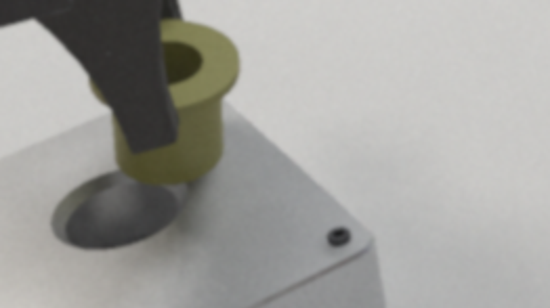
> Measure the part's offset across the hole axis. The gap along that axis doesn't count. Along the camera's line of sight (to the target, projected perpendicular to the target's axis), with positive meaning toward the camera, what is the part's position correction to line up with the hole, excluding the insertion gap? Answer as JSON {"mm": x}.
{"mm": 10.5}

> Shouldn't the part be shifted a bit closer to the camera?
Yes

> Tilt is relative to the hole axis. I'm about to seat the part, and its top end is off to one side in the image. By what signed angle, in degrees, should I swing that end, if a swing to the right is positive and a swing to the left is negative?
-7°

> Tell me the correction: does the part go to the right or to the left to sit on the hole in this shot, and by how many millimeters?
To the left, 10.3 millimeters

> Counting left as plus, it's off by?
-10.3 mm

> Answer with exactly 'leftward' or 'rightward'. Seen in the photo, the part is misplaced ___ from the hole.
rightward

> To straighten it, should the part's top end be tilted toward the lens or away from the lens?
Away from the lens, 7 degrees.

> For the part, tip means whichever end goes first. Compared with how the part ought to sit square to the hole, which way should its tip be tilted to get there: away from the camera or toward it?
Toward it
